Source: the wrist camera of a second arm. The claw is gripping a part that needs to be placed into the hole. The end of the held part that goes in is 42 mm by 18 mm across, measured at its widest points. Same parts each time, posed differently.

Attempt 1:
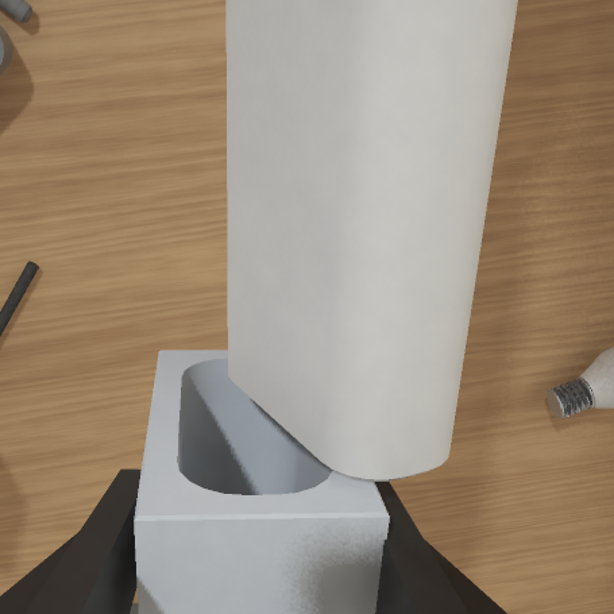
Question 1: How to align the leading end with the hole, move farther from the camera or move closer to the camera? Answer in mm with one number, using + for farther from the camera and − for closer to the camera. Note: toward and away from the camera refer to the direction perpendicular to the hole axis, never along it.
-1.6

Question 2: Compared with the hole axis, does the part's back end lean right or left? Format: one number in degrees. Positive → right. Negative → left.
-1
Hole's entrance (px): [248, 413]
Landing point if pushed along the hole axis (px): [326, 412]
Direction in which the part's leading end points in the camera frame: [-0.01, 0.90, 0.43]
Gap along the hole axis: 0.4 mm

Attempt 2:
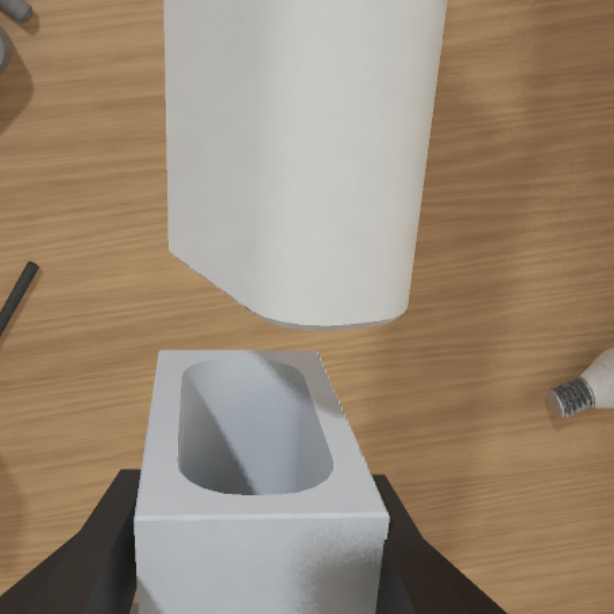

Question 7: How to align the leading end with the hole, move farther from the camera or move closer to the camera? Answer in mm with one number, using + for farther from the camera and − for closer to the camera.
4.6

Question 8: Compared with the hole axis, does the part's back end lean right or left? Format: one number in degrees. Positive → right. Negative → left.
0
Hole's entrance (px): [248, 413]
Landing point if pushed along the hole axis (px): [266, 428]
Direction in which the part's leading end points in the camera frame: [-0.03, 0.91, 0.42]
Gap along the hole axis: 21.0 mm

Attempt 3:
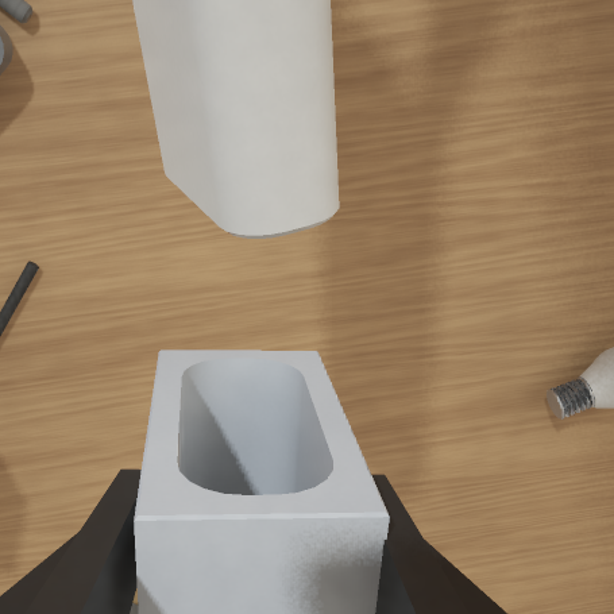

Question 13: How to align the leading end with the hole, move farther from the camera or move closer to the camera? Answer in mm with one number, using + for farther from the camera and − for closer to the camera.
-24.3

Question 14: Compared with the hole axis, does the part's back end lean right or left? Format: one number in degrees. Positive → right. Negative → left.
-8
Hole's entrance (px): [248, 413]
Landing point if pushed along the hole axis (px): [240, 353]
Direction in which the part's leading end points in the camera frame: [0.11, 0.80, 0.59]
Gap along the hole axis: 27.6 mm

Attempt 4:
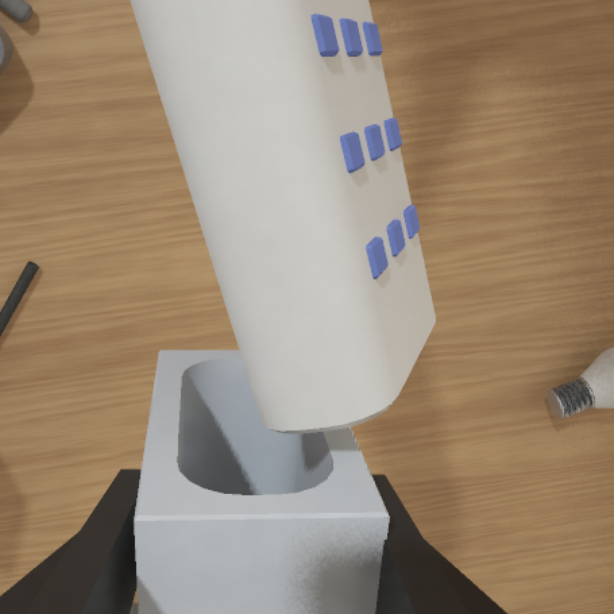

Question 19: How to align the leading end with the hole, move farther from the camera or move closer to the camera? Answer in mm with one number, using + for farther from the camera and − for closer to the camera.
-2.7

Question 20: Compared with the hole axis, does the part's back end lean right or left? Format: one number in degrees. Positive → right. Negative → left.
-19
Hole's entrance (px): [248, 413]
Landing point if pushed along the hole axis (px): [353, 412]
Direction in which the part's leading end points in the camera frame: [0.28, 0.90, 0.32]
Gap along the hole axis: 6.8 mm
